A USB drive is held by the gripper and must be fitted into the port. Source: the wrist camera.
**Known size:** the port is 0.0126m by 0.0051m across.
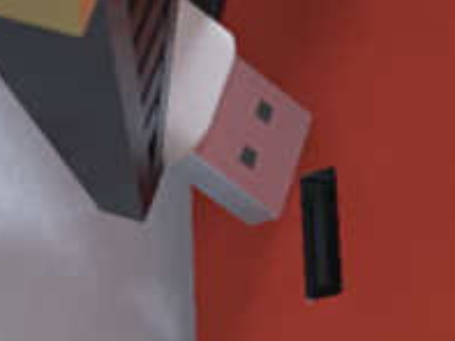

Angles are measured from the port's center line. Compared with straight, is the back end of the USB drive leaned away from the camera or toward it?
Away from the camera

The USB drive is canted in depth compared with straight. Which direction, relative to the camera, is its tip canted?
Toward the camera

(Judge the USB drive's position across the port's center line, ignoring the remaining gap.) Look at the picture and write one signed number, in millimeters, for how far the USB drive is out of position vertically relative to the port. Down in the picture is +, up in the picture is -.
-5.3 mm

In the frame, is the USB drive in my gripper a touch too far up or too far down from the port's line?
up

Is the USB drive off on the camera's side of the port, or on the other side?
the other side

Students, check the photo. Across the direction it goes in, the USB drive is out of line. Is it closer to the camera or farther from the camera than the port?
Farther

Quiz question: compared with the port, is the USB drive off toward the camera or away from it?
Away from it

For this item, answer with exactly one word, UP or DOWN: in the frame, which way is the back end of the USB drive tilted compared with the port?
UP

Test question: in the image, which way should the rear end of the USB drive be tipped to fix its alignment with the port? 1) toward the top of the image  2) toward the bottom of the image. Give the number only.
2
